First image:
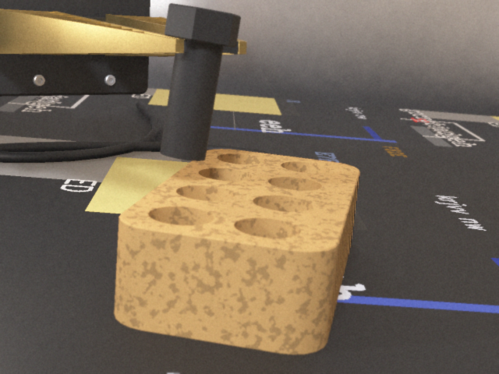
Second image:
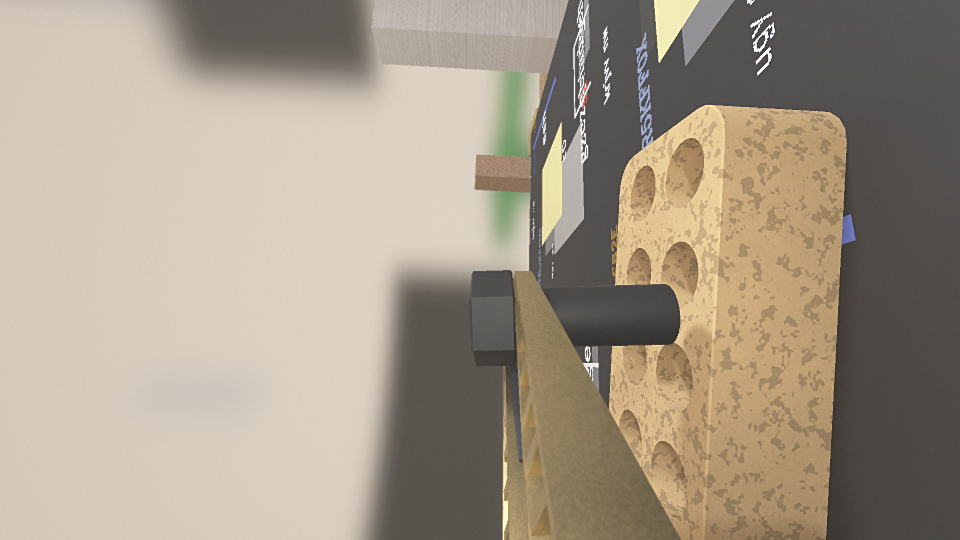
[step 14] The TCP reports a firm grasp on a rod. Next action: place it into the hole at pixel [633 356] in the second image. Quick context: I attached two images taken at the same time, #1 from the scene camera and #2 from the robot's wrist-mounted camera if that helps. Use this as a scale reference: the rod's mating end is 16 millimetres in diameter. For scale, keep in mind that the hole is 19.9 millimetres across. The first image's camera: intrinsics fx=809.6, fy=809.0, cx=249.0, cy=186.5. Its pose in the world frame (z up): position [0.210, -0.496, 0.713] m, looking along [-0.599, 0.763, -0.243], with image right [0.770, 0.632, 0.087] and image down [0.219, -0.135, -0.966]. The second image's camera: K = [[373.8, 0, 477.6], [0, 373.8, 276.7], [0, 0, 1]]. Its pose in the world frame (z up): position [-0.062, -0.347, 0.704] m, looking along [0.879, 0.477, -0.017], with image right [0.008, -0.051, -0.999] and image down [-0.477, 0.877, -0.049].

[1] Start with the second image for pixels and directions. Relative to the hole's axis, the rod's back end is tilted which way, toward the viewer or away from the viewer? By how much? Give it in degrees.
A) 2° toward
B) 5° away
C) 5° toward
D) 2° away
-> B
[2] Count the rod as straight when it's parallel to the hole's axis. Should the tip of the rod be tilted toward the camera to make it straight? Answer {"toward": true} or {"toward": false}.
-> {"toward": false}
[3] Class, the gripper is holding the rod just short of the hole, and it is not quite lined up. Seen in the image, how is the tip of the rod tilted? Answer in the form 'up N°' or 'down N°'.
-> up 4°
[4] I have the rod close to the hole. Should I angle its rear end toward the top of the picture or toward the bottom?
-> Top
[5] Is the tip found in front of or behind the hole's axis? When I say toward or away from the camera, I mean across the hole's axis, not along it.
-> In front
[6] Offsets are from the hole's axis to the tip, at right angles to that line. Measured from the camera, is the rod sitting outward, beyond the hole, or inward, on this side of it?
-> Inward
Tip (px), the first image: (182, 156)
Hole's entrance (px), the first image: (295, 183)
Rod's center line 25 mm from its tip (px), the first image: (193, 85)
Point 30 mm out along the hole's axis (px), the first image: (303, 102)
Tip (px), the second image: (665, 314)
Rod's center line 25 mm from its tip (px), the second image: (569, 316)
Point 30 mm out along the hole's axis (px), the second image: (552, 353)
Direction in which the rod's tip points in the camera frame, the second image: [1.00, -0.03, -0.05]
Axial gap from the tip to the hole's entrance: 9 mm
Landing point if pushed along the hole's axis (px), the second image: (700, 315)
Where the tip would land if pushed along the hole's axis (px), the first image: (180, 181)
